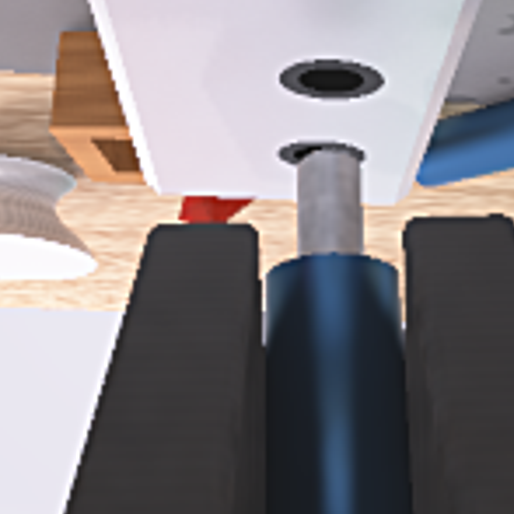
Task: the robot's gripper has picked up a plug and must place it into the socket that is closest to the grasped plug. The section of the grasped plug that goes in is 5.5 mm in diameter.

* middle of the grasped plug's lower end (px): (328, 159)
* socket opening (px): (331, 80)
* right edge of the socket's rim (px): (364, 81)
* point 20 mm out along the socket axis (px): (323, 305)
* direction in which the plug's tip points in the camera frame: [0.00, -0.89, 0.45]
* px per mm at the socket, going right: 11.5
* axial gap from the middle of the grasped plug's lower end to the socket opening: 7.3 mm
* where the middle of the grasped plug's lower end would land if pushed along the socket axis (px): (331, 80)
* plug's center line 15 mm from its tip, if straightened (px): (322, 333)
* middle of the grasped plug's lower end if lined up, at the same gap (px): (328, 159)

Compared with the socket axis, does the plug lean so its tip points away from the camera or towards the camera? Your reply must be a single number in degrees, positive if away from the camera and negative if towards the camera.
+9

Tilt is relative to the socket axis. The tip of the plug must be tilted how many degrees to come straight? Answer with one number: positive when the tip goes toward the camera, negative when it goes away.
+9°

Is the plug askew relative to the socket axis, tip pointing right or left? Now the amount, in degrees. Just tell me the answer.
left, 3°

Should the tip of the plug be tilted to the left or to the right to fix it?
The tip should be tilted to the right.
